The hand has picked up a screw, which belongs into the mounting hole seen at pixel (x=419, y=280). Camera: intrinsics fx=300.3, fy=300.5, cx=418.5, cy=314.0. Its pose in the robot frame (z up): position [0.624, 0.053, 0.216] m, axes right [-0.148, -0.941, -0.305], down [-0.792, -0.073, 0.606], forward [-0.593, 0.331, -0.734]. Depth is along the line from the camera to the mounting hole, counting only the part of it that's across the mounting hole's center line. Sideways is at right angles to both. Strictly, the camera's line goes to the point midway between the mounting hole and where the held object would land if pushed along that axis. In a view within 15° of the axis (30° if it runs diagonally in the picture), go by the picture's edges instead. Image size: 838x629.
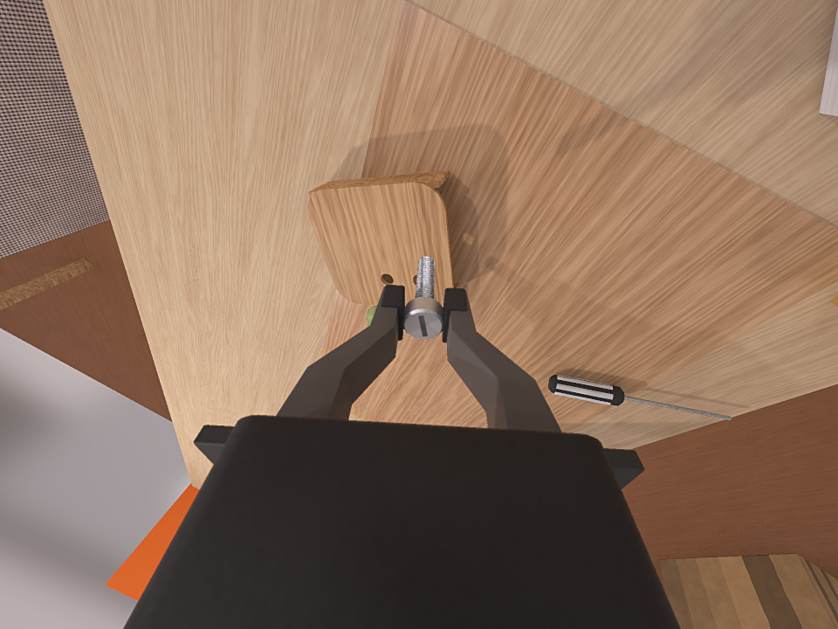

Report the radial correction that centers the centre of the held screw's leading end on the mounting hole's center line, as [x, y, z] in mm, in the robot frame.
[-32.4, 19.7, 0.0]
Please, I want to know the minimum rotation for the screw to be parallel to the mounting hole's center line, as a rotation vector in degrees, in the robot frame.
[-15, 3, 0]
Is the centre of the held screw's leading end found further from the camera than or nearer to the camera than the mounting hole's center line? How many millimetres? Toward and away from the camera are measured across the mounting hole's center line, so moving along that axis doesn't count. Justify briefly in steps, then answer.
Tip at [426, 262], mounting hole at [419, 280]
Gap along the axis ≈ 31.3 mm
Pushed straight in, it lands at [439, 240]
Its miss has a component of 44.7 px nearer to the camera
Scale that way ≈ 1.18 px/mm
Offset = 44.7 / 1.18 = 37.9 mm
Final answer: Nearer, 37.9 mm
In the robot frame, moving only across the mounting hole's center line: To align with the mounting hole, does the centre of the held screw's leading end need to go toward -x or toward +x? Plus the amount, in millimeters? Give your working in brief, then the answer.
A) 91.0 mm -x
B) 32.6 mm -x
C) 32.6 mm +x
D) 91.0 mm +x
Move to the right ≈ 2.0 mm, along [-0.56, -0.83, 0.00]
Move further from the camera ≈ 37.9 mm, along [-0.83, 0.56, 0.00]
x: 2.0 × -0.56 + 37.9 × -0.83 = -32.6 mm
Final answer: B
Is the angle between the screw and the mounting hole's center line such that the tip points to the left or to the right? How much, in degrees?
Left, 14°
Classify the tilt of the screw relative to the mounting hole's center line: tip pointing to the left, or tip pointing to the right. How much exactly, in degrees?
Left, 14°
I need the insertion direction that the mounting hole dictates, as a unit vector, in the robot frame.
[0.00, 0.00, -1.00]
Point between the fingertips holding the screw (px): [424, 304]
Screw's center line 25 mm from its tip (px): [425, 287]
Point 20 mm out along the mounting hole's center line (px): [410, 295]
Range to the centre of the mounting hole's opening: 23.0 cm
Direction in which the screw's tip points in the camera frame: [0.05, -0.65, 0.76]
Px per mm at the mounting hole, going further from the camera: 1.1
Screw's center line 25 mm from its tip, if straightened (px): [413, 285]
